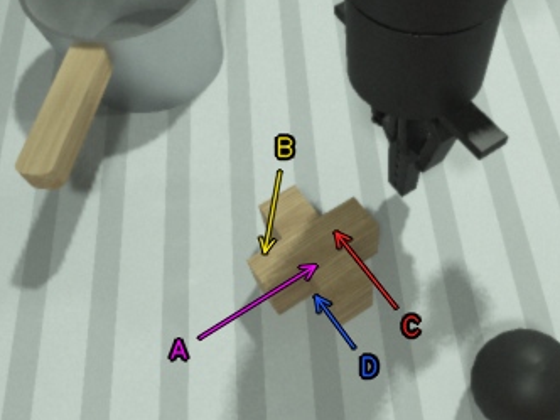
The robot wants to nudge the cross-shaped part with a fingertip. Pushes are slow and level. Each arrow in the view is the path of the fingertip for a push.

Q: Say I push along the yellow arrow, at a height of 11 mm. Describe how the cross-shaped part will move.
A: It slides, and turns counterclockwise by about 25° (seen from above).
